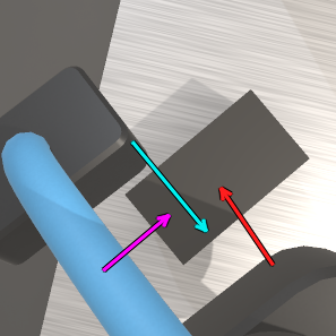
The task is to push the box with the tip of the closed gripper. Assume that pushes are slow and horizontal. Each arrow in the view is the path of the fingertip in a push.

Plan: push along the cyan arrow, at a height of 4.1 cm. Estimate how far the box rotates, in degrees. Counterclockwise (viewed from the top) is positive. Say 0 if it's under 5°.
44
